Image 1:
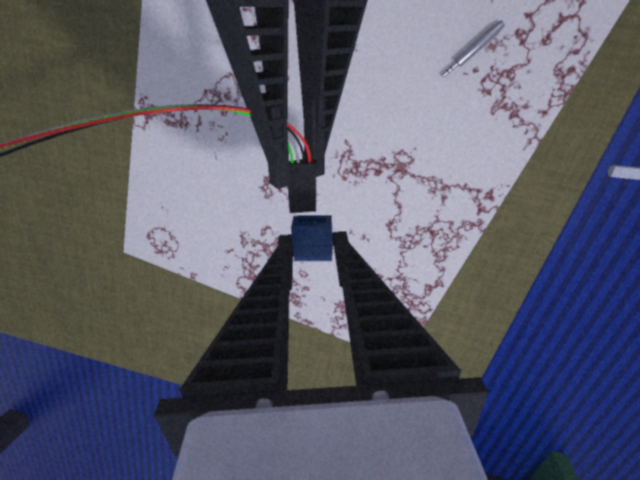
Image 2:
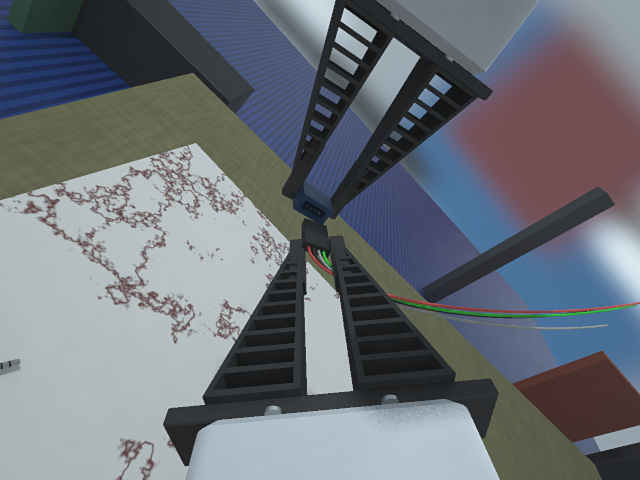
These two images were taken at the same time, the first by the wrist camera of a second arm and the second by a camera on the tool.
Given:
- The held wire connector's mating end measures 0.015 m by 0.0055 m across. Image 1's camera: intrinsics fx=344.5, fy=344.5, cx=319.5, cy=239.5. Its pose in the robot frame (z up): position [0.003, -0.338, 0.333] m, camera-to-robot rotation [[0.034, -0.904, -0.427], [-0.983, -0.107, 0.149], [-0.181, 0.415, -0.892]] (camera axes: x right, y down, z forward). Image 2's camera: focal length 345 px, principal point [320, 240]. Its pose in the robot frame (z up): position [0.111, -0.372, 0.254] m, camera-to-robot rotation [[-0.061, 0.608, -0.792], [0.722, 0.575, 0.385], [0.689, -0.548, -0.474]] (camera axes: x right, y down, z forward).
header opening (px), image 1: [311, 220]
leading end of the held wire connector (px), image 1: [302, 210]
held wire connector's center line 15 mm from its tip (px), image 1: [301, 186]
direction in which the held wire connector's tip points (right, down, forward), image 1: [0.00, 0.82, 0.57]
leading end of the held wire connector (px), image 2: [314, 225]
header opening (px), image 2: [313, 210]
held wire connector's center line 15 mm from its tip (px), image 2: [315, 237]
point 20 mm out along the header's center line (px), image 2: [316, 226]
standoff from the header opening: 1.9 mm
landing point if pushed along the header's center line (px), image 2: [313, 223]
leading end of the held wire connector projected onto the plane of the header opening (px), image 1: [302, 213]
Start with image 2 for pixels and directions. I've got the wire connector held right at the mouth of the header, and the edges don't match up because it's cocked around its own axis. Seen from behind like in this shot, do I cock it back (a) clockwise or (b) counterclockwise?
a
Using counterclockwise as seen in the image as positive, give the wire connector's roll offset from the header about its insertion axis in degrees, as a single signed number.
12
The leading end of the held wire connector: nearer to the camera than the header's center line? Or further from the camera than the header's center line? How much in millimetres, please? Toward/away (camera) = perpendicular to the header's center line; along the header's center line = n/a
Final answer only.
9.5 mm further
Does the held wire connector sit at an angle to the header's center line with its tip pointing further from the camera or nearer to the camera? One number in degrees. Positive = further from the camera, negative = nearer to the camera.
2
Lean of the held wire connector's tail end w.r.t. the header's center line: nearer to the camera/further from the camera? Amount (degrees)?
2 deg nearer
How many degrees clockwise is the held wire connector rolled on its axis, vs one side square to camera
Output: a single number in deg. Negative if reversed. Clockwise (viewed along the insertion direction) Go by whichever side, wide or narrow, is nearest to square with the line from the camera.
28
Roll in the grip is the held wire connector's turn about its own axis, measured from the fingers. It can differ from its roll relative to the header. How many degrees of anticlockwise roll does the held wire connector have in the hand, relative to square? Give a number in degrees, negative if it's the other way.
-28
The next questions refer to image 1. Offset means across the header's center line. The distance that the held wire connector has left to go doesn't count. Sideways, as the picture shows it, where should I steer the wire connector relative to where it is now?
Further right
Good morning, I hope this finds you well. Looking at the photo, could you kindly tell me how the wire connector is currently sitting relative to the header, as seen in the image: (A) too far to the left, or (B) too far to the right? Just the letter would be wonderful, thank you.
A
